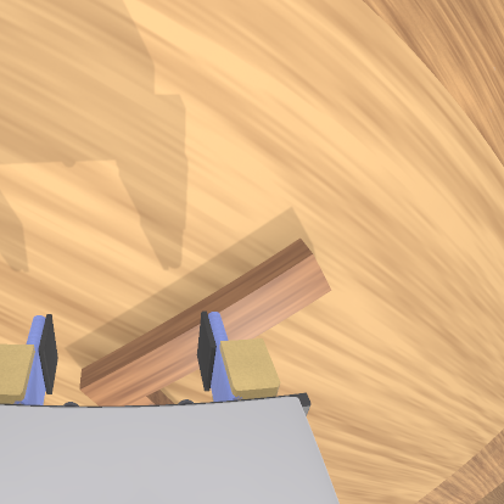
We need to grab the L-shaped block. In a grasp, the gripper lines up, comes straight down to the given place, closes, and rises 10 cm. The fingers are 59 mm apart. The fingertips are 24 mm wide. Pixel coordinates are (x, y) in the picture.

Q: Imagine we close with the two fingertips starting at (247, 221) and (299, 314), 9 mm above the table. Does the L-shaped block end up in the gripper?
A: Yes.
